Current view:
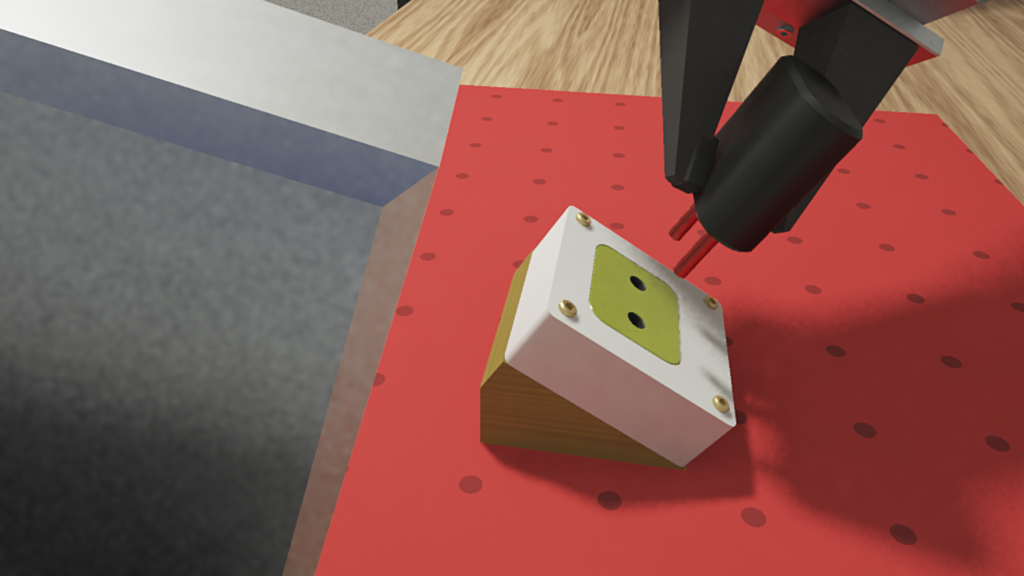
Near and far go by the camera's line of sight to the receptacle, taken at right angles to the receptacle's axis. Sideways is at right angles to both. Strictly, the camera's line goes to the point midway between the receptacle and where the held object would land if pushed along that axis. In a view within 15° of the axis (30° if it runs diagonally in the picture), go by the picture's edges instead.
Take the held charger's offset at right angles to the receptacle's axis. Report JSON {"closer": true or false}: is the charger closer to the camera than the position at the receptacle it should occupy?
{"closer": false}

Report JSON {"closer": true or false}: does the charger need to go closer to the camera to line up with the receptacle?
{"closer": true}

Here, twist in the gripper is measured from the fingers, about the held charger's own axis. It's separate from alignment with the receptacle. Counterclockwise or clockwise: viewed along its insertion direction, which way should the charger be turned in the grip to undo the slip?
It should be turned counterclockwise in the grip.

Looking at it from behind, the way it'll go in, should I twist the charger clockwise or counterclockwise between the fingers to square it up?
counterclockwise

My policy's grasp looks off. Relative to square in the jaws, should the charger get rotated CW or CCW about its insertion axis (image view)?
CCW

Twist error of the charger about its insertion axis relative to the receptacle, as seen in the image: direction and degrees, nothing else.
counterclockwise 4°
